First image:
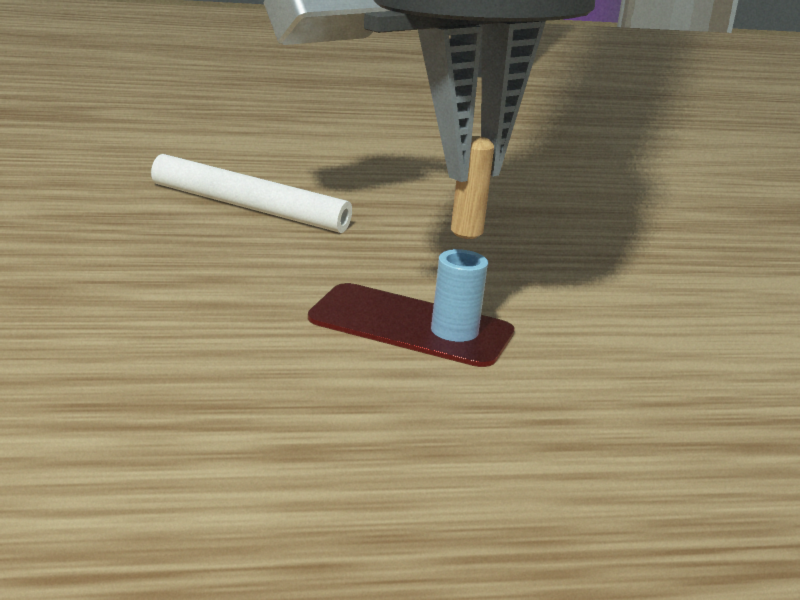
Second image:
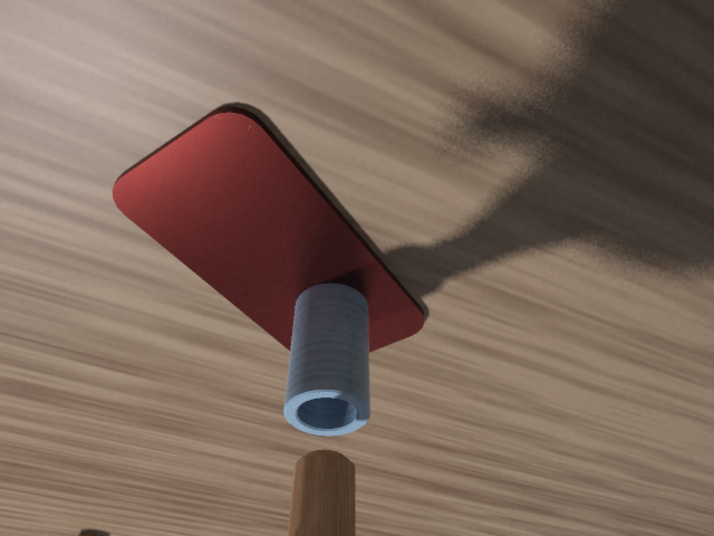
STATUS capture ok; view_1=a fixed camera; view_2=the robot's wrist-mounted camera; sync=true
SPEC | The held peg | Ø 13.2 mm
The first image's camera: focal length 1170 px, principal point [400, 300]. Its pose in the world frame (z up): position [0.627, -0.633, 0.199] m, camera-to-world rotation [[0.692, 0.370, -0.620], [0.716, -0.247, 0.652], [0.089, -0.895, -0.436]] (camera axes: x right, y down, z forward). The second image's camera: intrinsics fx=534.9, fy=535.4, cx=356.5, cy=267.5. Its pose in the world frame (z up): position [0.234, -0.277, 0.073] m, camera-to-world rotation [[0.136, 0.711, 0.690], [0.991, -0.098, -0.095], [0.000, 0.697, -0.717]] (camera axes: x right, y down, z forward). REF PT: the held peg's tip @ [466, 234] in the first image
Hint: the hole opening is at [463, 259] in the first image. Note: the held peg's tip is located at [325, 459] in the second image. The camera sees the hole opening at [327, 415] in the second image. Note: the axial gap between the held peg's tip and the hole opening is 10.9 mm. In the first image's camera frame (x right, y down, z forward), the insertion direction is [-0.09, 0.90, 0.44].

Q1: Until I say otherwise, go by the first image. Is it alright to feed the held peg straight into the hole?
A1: Yes. It's lined up and straight, so slide it straight in.
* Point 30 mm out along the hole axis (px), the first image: [472, 190]
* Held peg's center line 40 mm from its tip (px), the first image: [477, 139]
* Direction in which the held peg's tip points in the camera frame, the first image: [-0.09, 0.90, 0.43]
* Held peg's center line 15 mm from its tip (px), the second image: [321, 532]
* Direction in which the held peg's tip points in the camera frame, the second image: [0.00, -0.69, 0.72]
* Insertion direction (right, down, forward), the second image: [0.00, -0.70, 0.72]
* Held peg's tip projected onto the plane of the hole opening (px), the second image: [327, 415]
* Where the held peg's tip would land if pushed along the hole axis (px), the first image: [463, 259]
